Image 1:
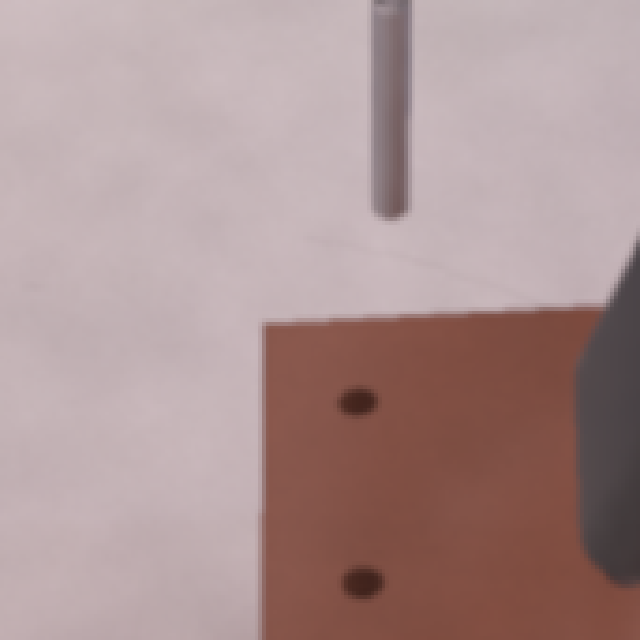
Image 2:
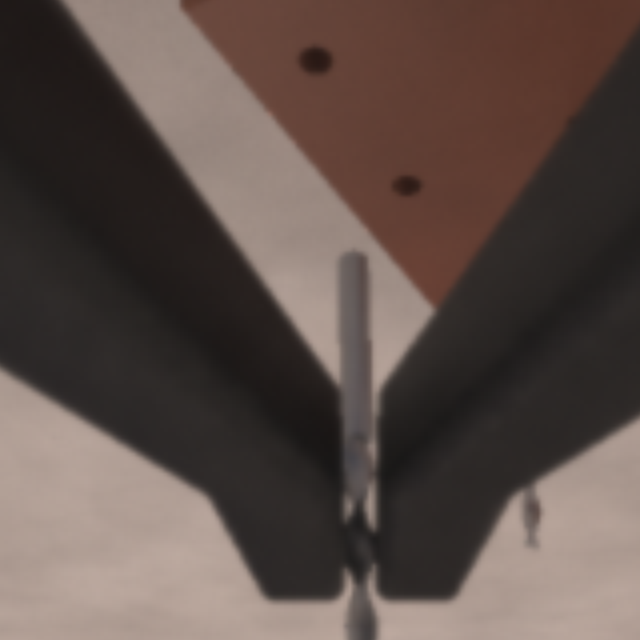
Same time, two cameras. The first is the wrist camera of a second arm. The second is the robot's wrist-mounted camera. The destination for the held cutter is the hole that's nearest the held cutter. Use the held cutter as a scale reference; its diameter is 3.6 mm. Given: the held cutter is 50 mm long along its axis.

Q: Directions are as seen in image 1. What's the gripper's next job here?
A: Move the held cutter 4 mm left and 2 mm away from the camera. Then slide it straight in.
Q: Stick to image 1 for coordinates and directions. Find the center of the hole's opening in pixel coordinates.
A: (357, 402)
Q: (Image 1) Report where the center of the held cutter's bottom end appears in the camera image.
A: (390, 210)
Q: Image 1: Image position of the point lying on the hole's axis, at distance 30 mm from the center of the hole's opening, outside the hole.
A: (346, 161)
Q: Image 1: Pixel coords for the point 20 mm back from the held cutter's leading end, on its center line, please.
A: (390, 24)
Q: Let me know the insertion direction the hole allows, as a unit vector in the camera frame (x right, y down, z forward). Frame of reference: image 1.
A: [0.10, 0.62, 0.78]
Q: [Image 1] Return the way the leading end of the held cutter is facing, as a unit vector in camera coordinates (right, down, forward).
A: [0.07, 0.62, 0.78]
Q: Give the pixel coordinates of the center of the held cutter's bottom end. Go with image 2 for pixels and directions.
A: (352, 258)
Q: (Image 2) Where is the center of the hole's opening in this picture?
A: (315, 61)
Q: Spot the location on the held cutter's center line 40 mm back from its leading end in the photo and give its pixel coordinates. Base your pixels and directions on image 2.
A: (361, 598)
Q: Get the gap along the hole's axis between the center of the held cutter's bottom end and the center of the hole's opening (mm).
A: 26 mm
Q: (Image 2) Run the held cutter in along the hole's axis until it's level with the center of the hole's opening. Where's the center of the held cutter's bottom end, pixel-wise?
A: (353, 62)
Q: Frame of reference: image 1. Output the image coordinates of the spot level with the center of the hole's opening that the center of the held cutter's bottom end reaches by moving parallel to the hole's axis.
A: (396, 415)
